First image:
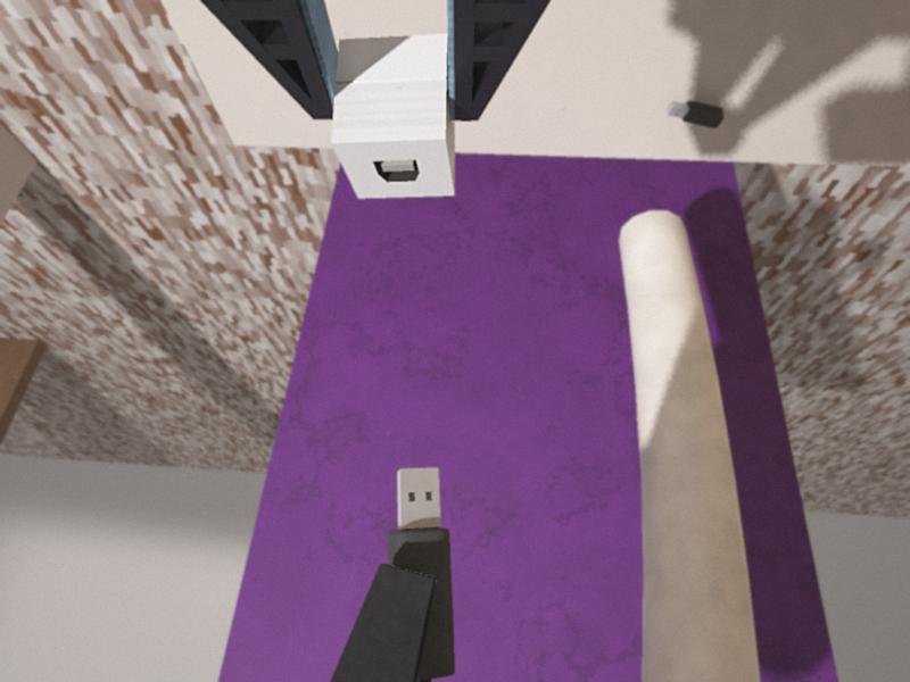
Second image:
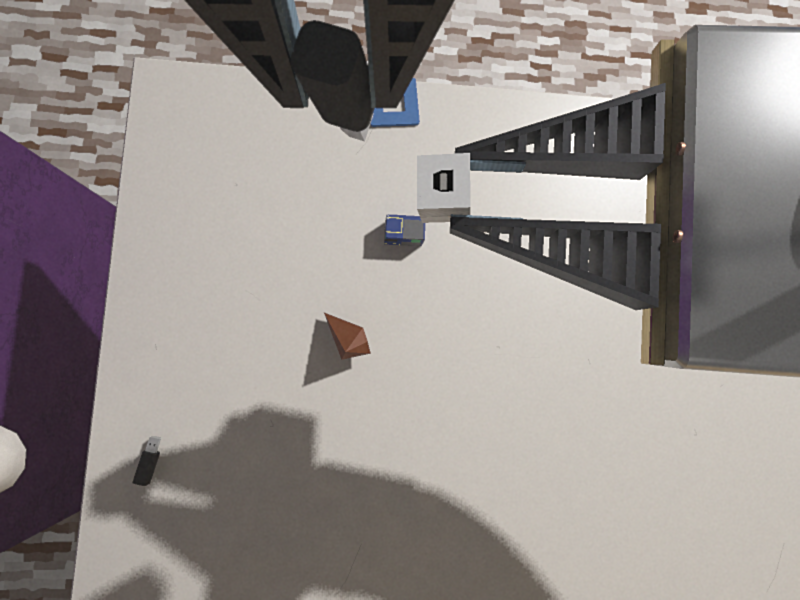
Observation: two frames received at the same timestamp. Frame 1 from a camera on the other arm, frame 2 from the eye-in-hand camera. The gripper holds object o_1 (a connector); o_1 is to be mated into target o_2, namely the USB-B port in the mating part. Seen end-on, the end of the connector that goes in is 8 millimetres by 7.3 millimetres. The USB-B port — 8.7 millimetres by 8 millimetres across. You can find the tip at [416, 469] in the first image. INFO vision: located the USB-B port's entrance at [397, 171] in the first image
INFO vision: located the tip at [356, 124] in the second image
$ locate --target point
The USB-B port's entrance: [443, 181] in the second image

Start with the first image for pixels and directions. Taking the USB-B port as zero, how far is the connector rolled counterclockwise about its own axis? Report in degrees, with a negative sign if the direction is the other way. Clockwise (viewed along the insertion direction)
-18

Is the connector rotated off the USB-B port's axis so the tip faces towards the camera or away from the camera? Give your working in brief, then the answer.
If it were straight, the connector would be seen about 89° from end-on
It's seen about 85° from end-on
Its back end leans 89 - 85 = 4° towards the camera, so its tip points away from the camera
=> Away

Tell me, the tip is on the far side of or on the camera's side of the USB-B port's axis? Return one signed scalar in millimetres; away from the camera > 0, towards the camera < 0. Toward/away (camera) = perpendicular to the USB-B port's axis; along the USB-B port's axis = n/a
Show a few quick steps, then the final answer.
The first image: tip at [416, 469], USB-B port at [397, 171]
The second image: tip at [356, 124], USB-B port at [443, 181]
Let g be the gap along the axis, d the offset away from the first image's camera, and s the offset to the right in the first image
s ≈ 5.8 mm
In the first image it looks 60.7 mm out along the axis: 0.86 g + 0.52 d - 0.01 s = 60.7
In the second image it looks -21.0 mm across the axis (right is positive): -0.95 d - 0.31 s = -21.0
Solving: g = 58.4 mm, d = 20.2 mm
=> 20.2

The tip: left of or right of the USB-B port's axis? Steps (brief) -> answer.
Tip at [416, 469], USB-B port at [397, 171]
Gap along the axis ≈ 58.8 mm
Pushed straight in, it lands at [422, 218]
Its miss has a component of 26.3 px right
Scale that way ≈ 4.53 px/mm
Offset = 26.3 / 4.53 = 5.8 mm
=> Right

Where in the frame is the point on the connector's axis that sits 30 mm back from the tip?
[420, 626]

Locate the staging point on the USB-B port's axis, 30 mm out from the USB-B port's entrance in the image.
[392, 311]

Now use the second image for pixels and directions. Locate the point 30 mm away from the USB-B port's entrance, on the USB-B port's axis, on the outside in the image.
[438, 151]

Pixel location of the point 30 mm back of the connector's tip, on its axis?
[333, 71]

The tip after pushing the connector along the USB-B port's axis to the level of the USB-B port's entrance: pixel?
[390, 188]

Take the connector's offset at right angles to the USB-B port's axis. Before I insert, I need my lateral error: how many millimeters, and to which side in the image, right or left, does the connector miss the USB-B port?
20.6 mm, left
